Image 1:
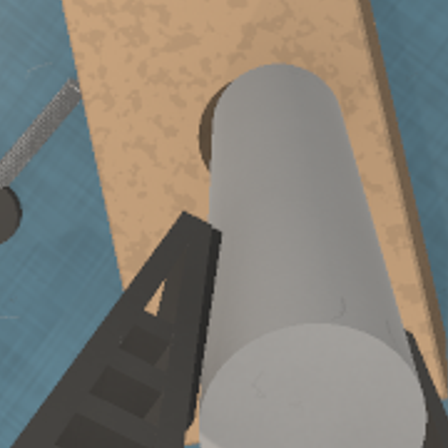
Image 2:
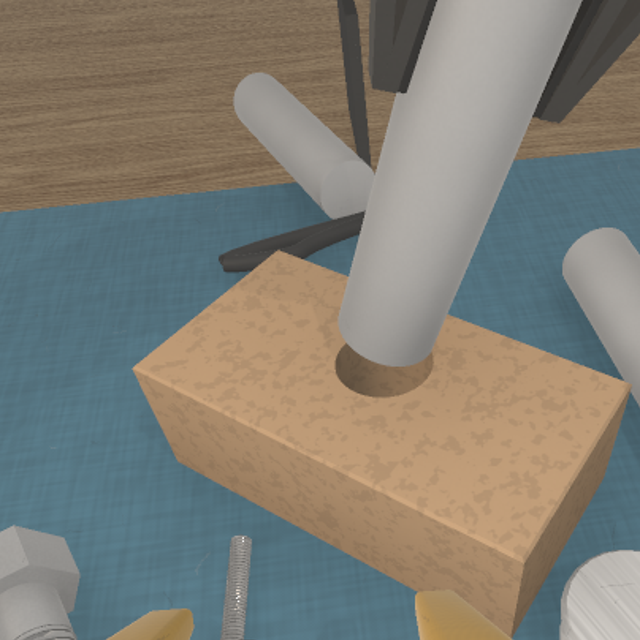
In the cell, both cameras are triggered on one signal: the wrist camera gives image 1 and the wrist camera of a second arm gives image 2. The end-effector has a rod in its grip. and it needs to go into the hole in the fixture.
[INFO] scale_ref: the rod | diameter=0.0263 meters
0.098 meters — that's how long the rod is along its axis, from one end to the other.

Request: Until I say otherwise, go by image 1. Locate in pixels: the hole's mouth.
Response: (260, 137)
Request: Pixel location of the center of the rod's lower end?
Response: (277, 125)
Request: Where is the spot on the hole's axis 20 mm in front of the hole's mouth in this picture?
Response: (243, 149)
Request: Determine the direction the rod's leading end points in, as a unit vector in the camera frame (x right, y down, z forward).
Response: [-0.06, -0.24, 0.97]
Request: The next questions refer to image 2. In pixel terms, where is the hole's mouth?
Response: (384, 361)
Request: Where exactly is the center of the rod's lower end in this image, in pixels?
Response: (386, 329)
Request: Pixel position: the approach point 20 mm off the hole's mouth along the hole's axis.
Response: (378, 301)
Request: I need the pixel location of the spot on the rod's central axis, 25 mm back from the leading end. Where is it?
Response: (412, 254)
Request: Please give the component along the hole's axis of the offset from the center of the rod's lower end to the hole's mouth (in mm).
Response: 6.6
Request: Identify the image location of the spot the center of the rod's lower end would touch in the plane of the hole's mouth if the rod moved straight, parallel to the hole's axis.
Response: (388, 347)
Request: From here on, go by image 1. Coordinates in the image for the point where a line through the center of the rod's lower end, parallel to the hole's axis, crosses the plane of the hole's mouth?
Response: (282, 122)
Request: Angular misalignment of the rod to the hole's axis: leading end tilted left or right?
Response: left
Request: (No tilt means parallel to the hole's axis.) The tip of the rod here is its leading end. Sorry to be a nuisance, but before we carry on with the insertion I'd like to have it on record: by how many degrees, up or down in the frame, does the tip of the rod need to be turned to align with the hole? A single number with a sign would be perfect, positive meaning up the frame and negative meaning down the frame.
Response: -15°
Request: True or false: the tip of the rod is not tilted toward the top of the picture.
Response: False
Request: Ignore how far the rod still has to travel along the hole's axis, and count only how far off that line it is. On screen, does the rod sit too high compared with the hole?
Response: Yes
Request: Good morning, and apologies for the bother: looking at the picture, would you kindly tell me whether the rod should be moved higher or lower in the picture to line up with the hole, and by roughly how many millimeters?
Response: Lower, by 3.2 mm
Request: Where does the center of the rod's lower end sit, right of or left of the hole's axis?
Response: right
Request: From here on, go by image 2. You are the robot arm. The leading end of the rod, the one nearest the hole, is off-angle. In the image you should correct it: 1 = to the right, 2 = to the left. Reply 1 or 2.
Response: 1
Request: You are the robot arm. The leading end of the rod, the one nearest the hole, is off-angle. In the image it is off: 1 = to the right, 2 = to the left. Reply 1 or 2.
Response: 2
